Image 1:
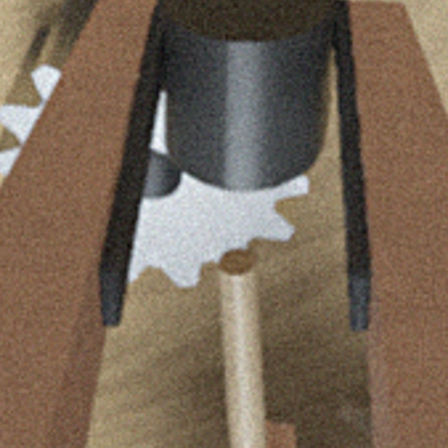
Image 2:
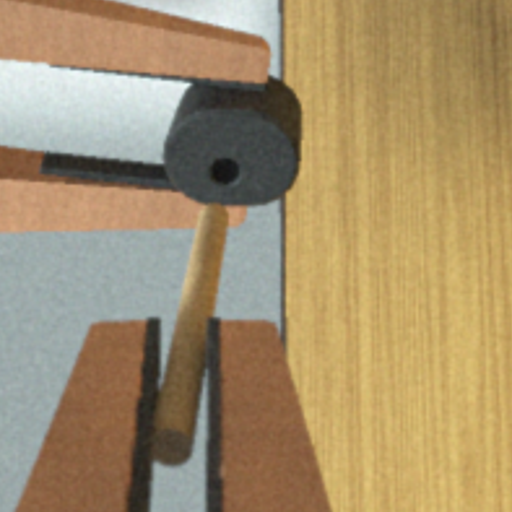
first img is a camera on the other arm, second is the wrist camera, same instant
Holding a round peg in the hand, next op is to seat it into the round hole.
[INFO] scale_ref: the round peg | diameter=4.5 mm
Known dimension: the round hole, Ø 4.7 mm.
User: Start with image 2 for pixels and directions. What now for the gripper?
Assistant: Swing the round peg's rear end 4° farther from the camera, pivoting on its tip. Move the round peg 1.3 mm farther from the camera. Then slide it straight in.
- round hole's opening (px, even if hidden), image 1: [228, 132]
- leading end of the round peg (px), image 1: [237, 261]
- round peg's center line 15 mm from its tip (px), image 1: [243, 366]
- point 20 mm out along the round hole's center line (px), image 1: [225, 282]
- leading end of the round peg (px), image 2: [214, 217]
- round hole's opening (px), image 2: [225, 172]
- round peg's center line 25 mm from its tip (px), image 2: [197, 305]
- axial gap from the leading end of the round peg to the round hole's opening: 16.9 mm
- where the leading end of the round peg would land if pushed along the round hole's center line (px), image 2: [225, 165]
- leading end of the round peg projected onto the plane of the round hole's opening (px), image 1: [240, 133]

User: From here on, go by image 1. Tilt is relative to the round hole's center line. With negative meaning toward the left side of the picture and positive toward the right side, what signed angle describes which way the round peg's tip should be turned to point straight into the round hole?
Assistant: +4°

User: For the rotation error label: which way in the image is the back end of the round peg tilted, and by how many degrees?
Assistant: Right, 4°
